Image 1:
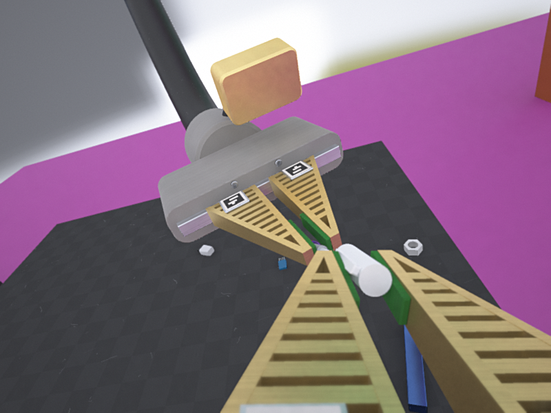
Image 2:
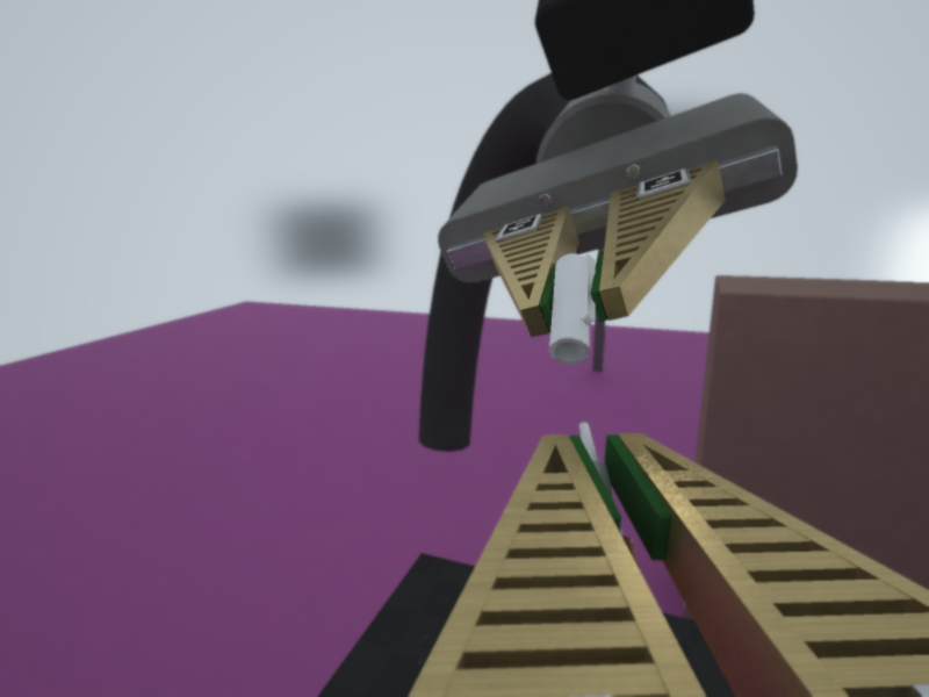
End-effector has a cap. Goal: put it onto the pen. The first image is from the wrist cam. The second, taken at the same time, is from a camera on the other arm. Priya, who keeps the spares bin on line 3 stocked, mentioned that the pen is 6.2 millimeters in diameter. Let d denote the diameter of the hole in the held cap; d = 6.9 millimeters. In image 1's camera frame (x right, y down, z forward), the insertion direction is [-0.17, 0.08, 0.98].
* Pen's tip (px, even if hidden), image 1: (329, 252)
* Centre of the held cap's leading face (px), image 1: (346, 255)
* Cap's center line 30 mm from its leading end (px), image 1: (371, 277)
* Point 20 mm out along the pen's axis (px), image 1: (346, 255)
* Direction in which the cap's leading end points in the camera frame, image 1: [-0.02, -0.06, 1.00]
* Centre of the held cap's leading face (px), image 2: (569, 351)
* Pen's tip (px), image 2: (583, 424)
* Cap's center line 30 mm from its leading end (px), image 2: (572, 275)
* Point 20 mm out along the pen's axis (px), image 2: (569, 354)
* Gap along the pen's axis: 21.0 mm
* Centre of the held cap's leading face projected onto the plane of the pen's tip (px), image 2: (584, 424)
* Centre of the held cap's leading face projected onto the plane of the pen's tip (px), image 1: (329, 252)
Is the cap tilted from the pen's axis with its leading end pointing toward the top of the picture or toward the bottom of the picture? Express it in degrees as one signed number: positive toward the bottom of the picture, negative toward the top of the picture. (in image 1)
-9
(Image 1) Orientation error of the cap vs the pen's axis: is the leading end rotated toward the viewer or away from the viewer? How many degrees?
Away, 7°
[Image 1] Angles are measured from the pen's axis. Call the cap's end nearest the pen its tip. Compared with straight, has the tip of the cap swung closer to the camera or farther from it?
farther
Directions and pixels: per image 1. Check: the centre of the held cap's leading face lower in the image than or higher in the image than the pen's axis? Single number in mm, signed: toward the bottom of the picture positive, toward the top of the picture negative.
0.0
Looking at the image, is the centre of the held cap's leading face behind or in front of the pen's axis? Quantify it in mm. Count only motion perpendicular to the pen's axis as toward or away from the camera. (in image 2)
In front, 0.1 mm
